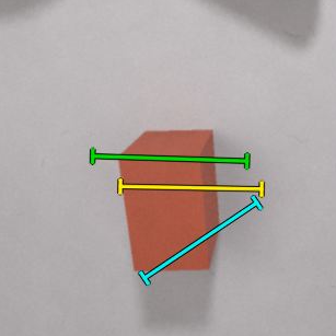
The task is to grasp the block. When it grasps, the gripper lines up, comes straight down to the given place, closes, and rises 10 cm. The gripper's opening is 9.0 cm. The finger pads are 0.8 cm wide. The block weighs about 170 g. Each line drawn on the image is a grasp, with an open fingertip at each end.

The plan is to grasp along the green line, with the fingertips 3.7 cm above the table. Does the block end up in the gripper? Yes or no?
Yes
